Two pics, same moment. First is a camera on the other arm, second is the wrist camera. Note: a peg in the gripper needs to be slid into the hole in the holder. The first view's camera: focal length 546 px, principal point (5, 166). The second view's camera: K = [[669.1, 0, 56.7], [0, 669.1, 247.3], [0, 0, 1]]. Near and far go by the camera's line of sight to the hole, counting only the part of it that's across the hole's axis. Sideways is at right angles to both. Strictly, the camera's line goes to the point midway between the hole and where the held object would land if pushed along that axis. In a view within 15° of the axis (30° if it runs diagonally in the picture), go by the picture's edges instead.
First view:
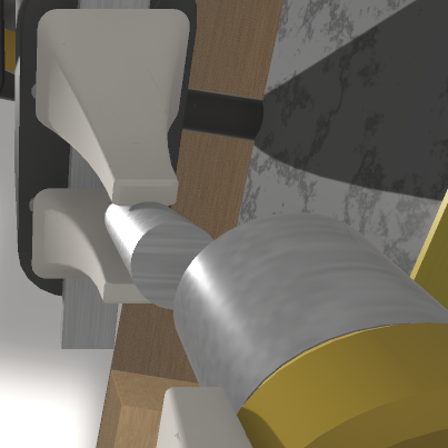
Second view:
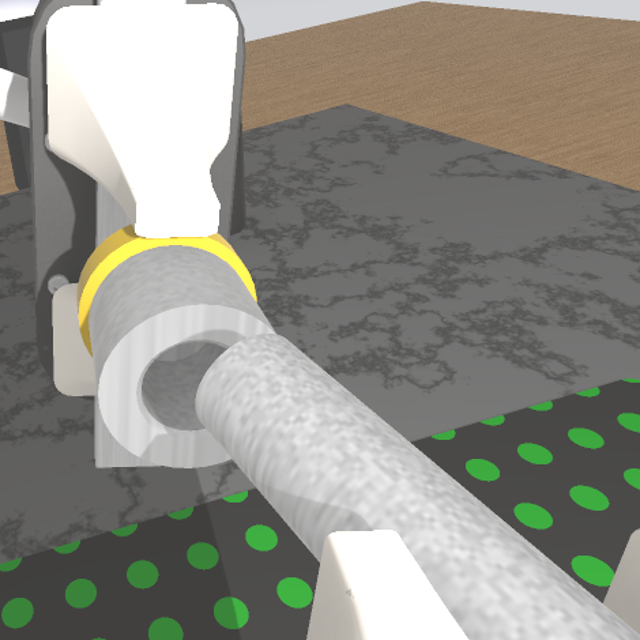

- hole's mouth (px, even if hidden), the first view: (275, 300)
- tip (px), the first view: (176, 265)
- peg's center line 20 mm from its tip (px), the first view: (152, 239)
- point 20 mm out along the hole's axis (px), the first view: (218, 220)
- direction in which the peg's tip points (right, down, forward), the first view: [-0.10, 0.06, -0.99]
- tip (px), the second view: (246, 384)
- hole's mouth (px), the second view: (195, 390)
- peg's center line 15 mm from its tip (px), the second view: (347, 484)
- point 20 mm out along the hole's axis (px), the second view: (236, 505)
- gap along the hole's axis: 11.4 mm
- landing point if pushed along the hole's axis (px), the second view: (220, 331)
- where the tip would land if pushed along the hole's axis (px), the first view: (202, 317)
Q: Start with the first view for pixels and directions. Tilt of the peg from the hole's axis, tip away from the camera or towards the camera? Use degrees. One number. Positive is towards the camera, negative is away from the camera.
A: 21
